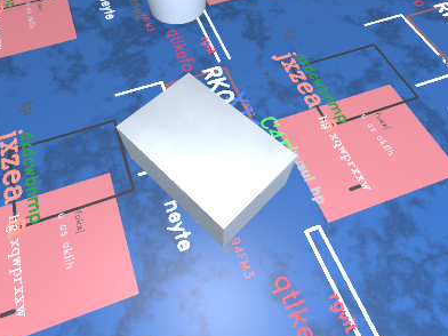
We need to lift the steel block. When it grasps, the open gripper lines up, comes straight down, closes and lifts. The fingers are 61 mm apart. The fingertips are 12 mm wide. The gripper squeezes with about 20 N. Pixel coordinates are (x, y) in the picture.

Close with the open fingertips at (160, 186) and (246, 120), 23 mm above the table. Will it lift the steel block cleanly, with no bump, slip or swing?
Yes.
